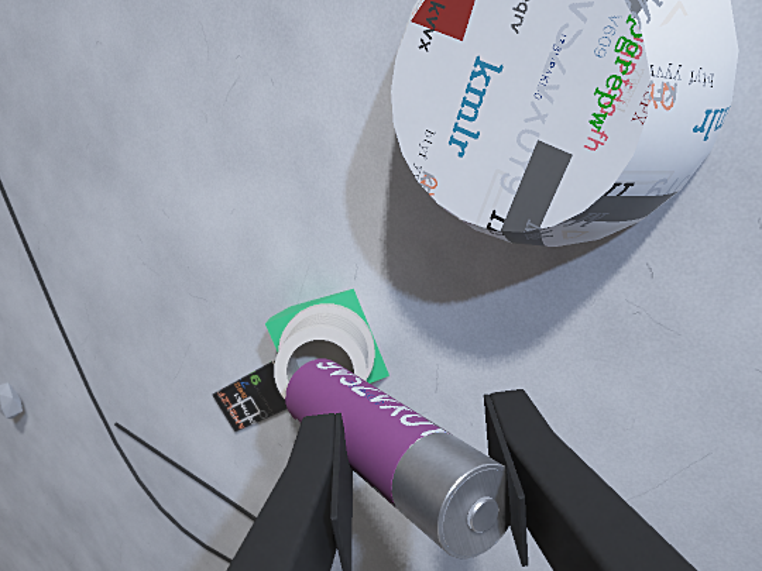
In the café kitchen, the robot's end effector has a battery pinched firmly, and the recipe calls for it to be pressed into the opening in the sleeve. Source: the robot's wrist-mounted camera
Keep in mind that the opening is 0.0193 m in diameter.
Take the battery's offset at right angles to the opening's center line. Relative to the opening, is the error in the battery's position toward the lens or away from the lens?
Away from the lens

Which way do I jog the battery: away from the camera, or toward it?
toward

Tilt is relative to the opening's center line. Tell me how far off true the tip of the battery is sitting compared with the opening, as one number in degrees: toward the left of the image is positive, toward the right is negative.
31.3°

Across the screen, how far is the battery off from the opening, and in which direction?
0.6 mm to the right
